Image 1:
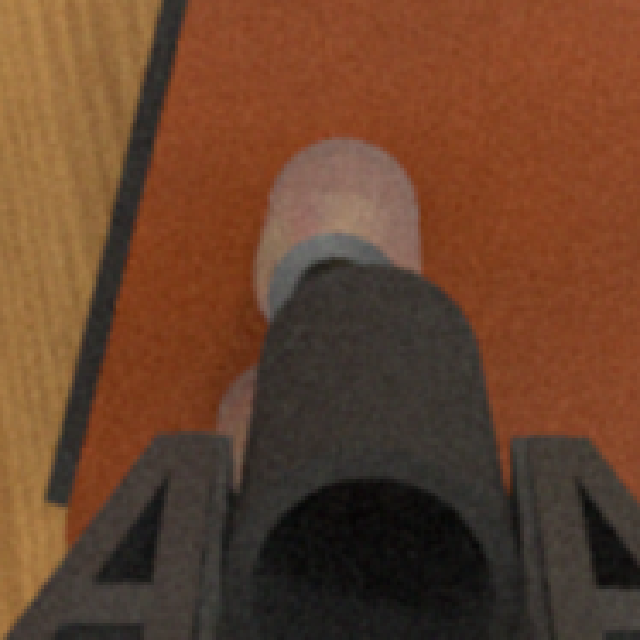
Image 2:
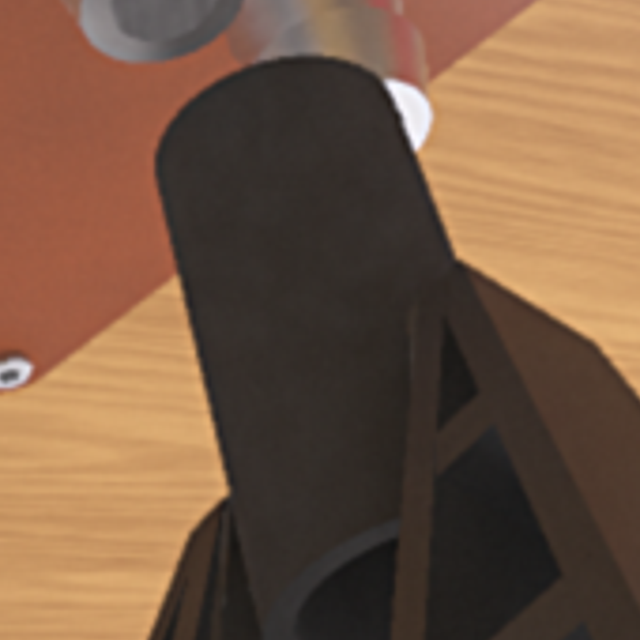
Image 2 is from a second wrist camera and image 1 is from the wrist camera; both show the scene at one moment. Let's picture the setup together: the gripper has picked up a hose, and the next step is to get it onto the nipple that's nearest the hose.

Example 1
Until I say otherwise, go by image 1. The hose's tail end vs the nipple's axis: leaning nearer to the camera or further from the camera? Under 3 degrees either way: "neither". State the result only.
neither
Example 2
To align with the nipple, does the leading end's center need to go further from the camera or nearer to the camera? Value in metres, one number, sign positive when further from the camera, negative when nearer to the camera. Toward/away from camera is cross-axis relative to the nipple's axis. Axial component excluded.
-0.0064
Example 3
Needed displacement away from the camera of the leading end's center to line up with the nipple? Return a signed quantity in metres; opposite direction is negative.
-0.0064
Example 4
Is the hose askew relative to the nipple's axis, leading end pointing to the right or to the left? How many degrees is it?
Left, 1 degree
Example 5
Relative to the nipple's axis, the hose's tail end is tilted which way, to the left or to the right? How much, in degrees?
Right, 1 degree
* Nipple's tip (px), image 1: (335, 300)
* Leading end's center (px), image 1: (370, 372)
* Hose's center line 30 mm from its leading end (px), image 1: (371, 533)
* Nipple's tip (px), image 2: (358, 134)
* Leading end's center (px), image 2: (277, 142)
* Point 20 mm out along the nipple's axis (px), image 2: (436, 336)
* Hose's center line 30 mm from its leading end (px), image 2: (381, 476)
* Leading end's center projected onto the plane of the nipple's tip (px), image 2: (276, 139)
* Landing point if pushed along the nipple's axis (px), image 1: (370, 370)
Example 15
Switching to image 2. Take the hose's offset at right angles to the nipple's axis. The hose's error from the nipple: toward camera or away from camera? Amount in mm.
Toward camera, 3.1 mm.
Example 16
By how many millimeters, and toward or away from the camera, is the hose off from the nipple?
3.1 mm toward the camera.
